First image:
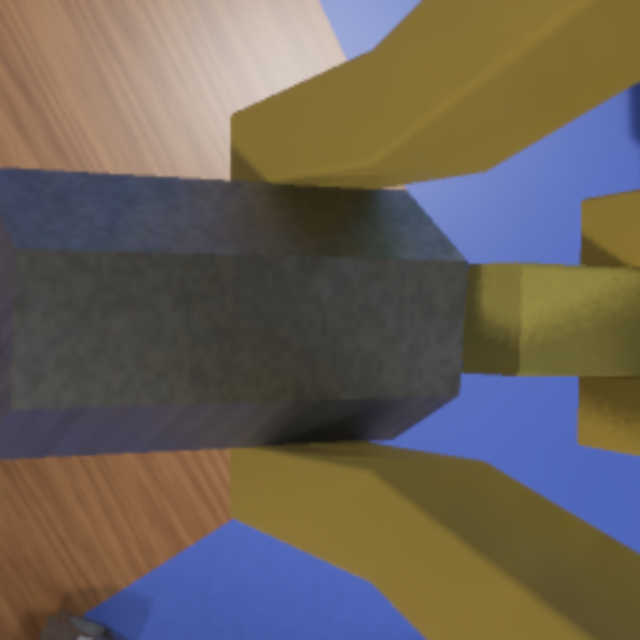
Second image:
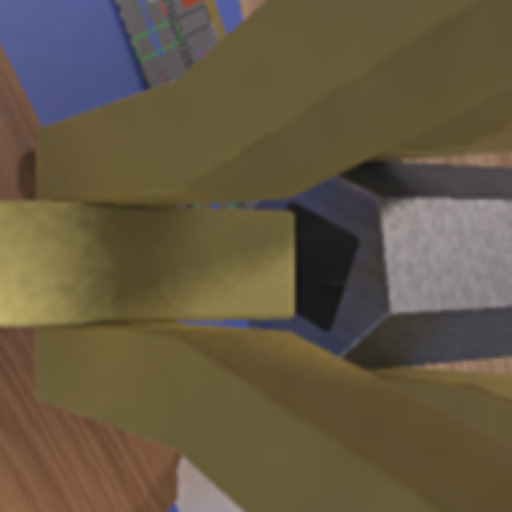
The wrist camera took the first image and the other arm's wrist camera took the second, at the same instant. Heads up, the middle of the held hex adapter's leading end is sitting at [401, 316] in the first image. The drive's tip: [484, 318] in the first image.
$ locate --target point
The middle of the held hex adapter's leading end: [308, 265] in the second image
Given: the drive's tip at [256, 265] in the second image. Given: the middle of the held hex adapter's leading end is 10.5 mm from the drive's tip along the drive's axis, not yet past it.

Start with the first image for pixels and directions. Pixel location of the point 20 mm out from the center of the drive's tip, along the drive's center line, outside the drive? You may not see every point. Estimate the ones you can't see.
[336, 314]
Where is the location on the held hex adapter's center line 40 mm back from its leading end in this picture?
[55, 315]
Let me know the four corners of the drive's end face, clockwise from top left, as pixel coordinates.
[451, 265], [521, 261], [519, 376], [449, 372]
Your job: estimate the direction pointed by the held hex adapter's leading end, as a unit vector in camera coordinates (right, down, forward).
[0.88, 0.00, 0.47]
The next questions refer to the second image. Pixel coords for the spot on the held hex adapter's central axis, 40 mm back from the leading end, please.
[497, 261]
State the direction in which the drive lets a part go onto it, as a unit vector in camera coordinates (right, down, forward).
[-0.80, -0.01, -0.60]
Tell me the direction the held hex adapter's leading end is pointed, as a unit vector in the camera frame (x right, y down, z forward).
[-0.78, 0.01, -0.62]
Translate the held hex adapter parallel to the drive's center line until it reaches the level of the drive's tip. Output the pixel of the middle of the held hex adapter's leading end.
[248, 265]
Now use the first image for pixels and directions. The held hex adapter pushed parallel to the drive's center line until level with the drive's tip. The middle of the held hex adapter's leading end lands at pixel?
[476, 318]
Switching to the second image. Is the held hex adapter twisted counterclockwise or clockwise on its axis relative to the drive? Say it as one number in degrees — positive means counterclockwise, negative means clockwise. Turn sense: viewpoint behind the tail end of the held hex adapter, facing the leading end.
24
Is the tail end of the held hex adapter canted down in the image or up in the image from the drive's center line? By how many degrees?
up, 1°
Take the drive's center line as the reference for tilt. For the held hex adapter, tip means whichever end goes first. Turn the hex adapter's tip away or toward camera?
away
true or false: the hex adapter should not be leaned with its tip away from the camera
false
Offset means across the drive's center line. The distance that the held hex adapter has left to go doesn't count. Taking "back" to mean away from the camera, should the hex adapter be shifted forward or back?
forward
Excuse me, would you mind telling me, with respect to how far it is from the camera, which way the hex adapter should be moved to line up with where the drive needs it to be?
Nearer the camera
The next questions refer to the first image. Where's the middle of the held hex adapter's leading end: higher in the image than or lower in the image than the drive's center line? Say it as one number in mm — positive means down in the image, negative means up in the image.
0.0
